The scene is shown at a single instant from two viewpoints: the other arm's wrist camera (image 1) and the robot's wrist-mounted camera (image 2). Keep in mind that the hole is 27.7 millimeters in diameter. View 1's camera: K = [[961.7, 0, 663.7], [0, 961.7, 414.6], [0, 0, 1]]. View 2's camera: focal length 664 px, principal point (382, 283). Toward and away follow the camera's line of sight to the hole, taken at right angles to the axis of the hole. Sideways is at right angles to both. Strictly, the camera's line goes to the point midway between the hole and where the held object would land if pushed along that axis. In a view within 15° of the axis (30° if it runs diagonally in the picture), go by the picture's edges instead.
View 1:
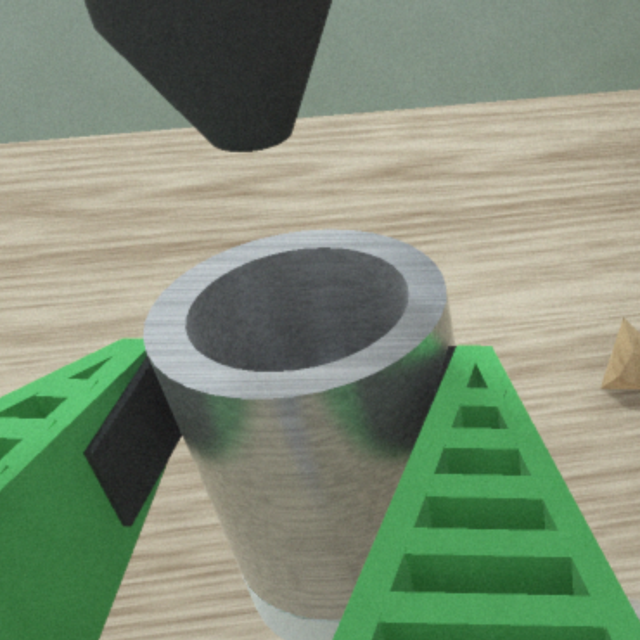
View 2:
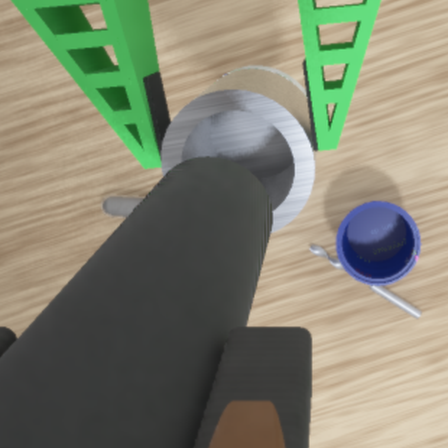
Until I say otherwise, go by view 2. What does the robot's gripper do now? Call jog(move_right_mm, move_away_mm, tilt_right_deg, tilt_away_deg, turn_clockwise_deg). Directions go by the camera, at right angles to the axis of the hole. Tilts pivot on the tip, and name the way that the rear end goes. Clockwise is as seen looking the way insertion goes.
jog(0.0, 0.0, 0, 0, 0)
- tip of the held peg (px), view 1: (251, 134)
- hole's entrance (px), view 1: (299, 304)
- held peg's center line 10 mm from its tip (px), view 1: (226, 45)
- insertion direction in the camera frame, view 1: [-0.02, 0.75, 0.66]
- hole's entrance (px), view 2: (238, 167)
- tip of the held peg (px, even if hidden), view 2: (224, 194)
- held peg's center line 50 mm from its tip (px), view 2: (171, 293)
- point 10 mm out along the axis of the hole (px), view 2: (232, 178)
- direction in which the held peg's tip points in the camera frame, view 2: [-0.07, -0.41, 0.91]
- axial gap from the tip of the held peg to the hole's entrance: 23 mm
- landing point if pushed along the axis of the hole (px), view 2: (238, 167)
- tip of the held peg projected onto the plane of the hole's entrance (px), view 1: (299, 304)
